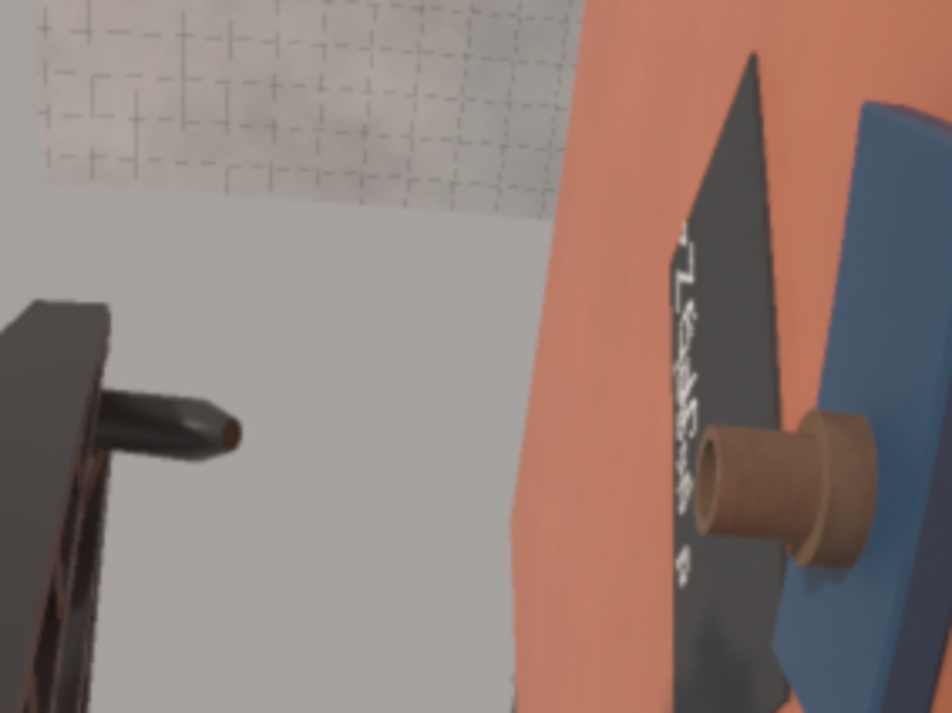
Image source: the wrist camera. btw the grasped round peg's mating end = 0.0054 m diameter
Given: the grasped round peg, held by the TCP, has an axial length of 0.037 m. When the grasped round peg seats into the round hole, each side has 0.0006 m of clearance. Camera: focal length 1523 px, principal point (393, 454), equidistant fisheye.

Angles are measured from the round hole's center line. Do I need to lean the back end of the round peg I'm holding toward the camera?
Yes.

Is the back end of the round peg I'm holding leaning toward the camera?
No.

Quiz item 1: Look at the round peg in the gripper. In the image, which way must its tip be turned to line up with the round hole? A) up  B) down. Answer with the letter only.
A

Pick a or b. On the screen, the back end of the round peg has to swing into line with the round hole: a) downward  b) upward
a

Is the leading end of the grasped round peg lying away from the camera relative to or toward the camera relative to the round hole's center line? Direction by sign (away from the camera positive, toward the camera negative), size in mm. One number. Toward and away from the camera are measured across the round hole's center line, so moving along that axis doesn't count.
0.9
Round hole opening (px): (706, 479)
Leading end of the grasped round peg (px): (232, 434)
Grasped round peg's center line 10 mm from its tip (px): (138, 423)
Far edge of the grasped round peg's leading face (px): (242, 436)
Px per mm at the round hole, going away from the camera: 2.6
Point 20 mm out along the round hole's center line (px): (466, 460)
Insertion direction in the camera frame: [1.00, 0.08, 0.01]
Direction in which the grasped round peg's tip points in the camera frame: [0.86, 0.10, -0.49]
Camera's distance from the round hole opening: 12.7 cm

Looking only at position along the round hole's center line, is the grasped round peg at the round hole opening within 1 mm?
No
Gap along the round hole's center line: 39.2 mm
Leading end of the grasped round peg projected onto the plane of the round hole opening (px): (704, 472)
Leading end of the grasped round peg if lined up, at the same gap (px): (230, 442)
